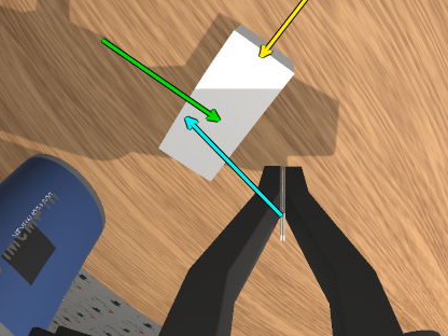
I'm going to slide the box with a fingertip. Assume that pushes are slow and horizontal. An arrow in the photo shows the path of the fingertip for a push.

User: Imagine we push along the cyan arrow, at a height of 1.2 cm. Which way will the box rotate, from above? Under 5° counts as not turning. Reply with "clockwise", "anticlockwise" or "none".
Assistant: clockwise
